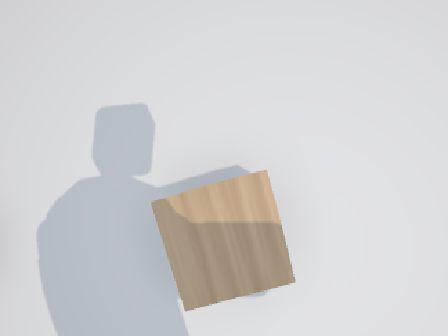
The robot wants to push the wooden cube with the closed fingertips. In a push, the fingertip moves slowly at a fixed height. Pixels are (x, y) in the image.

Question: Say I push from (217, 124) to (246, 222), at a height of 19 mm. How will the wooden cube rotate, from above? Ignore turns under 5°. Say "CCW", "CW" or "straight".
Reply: CW
